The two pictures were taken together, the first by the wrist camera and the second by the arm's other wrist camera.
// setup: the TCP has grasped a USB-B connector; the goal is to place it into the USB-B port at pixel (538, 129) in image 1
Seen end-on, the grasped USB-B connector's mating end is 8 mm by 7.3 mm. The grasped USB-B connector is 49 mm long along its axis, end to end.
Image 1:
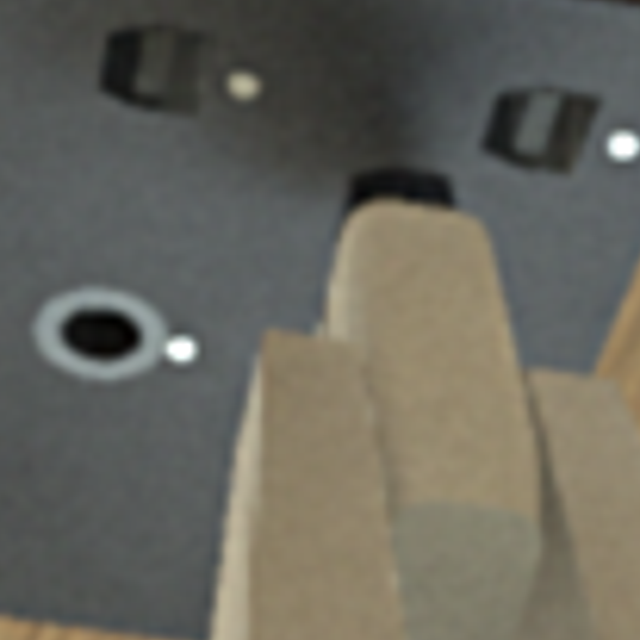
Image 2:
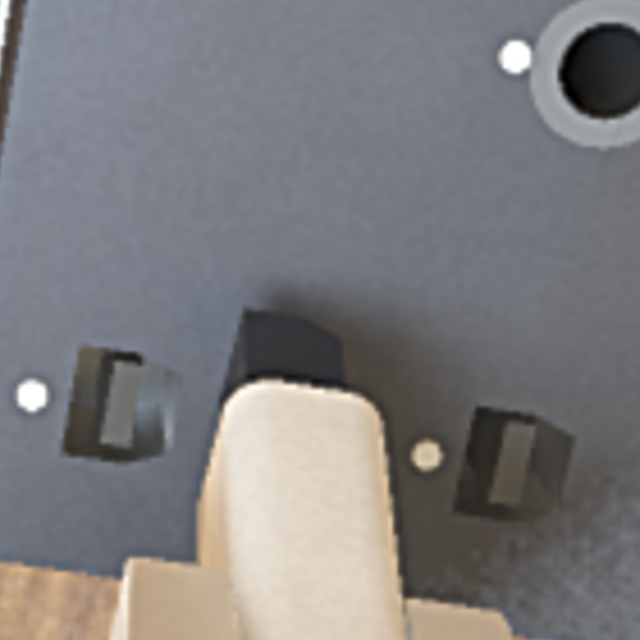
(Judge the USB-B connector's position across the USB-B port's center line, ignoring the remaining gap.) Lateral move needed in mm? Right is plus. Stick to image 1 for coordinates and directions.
11.4 mm
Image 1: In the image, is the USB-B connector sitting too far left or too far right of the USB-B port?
Left
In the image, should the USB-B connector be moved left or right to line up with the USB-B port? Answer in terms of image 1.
Right
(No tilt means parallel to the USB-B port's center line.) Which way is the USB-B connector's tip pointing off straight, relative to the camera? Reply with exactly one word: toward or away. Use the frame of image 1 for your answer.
away
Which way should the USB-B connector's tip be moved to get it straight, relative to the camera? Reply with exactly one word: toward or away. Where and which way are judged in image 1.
toward
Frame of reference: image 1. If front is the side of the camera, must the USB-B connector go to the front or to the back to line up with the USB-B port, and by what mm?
To the front, 3.9 mm.
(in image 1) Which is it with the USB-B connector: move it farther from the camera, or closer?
Move it closer to the camera, 3.9 mm.
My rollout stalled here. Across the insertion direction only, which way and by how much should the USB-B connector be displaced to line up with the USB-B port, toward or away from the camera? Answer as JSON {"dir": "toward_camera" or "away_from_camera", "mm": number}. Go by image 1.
{"dir": "toward_camera", "mm": 3.9}
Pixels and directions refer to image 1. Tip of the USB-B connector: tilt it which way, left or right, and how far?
5° to the right
